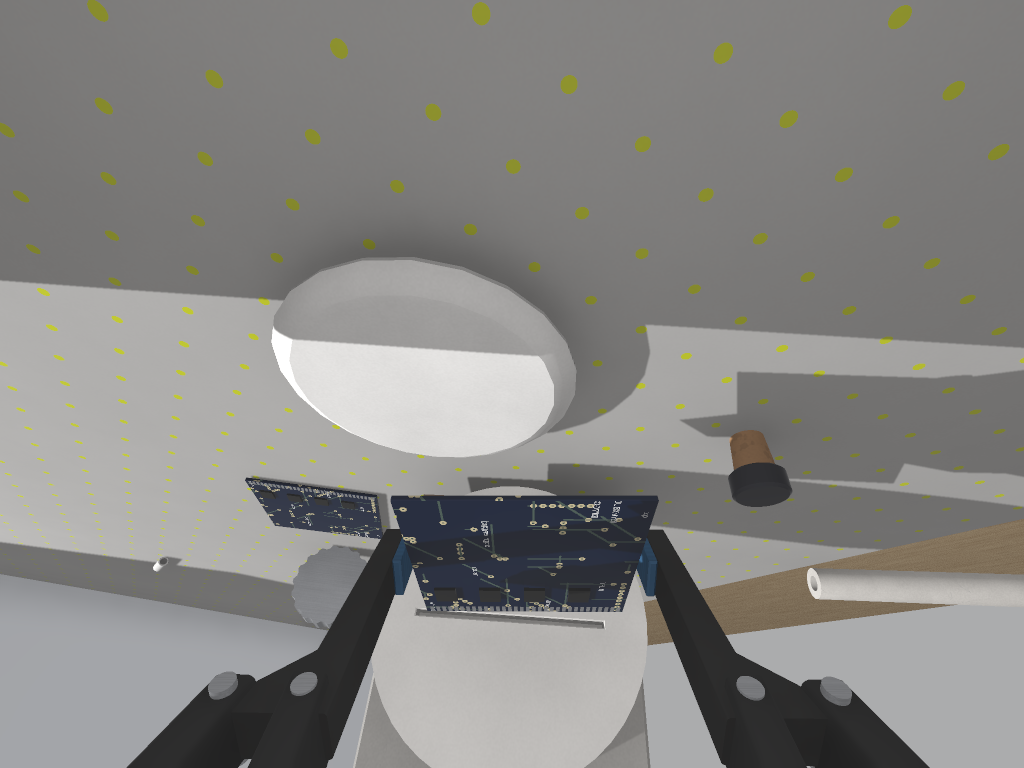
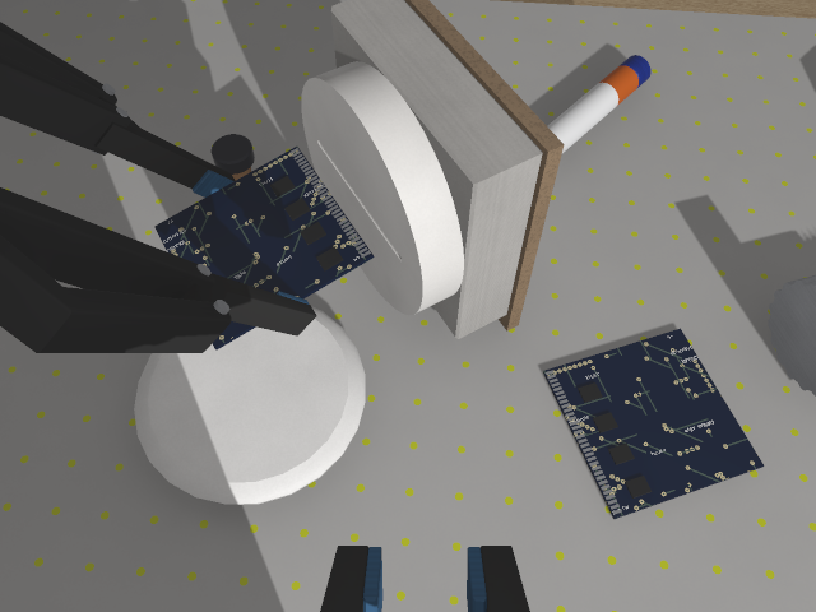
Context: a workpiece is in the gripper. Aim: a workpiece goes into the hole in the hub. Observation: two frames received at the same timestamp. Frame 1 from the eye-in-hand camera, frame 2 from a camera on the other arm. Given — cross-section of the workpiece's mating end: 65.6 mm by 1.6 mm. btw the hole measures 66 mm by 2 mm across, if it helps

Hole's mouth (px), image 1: [508, 618]
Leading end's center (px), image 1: [524, 609]
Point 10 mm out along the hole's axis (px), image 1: [507, 611]
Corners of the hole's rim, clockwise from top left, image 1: [418, 608], [601, 621], [601, 627], [417, 615]
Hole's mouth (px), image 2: [357, 197]
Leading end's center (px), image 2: [333, 198]
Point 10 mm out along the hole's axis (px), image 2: [334, 208]
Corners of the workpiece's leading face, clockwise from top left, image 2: [298, 147], [371, 252], [372, 255], [299, 150]
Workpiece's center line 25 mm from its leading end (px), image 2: [276, 231]
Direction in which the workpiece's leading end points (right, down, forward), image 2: [0.85, -0.51, 0.11]
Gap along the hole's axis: 8 mm
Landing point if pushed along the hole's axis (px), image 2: [351, 190]
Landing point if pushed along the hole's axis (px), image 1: [524, 614]

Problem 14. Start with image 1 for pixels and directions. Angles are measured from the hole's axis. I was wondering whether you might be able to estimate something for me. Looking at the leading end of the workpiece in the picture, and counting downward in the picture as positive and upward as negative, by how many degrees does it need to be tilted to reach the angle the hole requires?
-10°

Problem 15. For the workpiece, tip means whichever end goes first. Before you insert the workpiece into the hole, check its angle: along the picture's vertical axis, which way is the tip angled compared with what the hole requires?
Down

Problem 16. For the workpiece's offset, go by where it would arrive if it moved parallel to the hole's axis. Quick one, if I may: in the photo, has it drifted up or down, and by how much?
Up, 1 mm

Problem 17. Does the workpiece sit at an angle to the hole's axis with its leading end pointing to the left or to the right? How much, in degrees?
Left, 1°

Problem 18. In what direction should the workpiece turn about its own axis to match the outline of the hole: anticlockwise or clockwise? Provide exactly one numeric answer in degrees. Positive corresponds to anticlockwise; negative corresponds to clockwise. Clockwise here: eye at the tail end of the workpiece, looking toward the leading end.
-4

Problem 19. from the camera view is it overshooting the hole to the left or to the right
to the right
